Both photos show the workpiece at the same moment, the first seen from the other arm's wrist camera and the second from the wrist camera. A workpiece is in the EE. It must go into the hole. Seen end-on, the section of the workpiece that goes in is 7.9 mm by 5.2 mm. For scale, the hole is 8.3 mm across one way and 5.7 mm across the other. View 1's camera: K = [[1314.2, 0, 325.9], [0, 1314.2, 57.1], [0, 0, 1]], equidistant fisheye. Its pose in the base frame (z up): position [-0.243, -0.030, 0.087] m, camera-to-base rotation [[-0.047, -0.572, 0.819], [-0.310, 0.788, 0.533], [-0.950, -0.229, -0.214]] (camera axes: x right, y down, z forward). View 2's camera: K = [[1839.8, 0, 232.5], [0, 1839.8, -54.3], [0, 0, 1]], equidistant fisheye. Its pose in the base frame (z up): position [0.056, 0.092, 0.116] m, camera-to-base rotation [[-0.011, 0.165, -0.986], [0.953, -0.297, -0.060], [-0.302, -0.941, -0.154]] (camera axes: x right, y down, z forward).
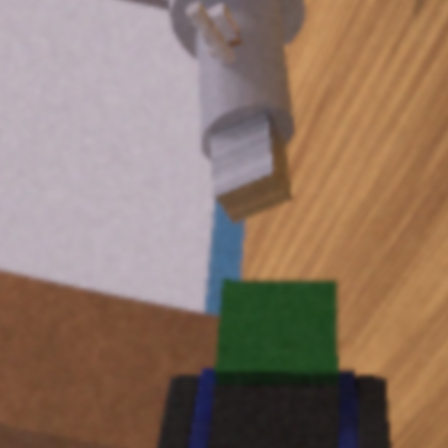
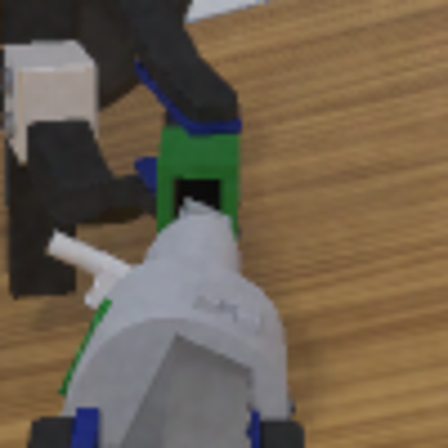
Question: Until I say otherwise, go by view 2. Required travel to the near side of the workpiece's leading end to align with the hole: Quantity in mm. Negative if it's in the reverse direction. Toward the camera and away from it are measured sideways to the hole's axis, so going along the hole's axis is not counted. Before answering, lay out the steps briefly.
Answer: View 2: leading end at (193, 239), hole at (197, 212)
View 1: leading end at (252, 198), hole at (280, 310)
Let g be the gap along the axis, d the offset away from view 2's camera, and s the offset to the right in view 2
s ≈ -0.3 mm
In view 2 it looks 2.8 mm out along the axis: 0.35 g + 0.94 d = 2.8
In view 1 it looks 12.9 mm out along the axis: 0.72 g + 0.08 d - 0.69 s = 12.9
Solving: g = 18.0 mm, d = -3.7 mm
Answer: -3.7
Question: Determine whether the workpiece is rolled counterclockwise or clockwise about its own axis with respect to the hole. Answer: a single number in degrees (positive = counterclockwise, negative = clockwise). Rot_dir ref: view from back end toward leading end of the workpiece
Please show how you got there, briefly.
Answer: Across its leading end, its midline runs from (170, 228) to (215, 249)
Matched to the hole, that would run from (168, 238) to (217, 239)
So it's rolled about 25° clockwise
Answer: -25
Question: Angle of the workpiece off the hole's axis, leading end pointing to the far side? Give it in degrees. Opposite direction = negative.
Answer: 6
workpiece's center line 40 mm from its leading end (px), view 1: (237, 13)
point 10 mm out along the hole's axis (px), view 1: (283, 246)
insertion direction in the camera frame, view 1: [0.00, 0.57, -0.82]
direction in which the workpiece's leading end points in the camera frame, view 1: [0.10, 0.57, -0.82]
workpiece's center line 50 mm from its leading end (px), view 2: (173, 408)
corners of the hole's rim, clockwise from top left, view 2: (173, 177), (222, 178), (222, 246), (173, 245)
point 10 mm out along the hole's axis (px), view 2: (195, 244)
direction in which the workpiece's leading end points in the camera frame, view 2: [0.01, -0.11, 0.99]
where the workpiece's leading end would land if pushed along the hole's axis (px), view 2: (197, 181)
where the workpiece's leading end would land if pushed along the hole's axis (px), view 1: (245, 310)
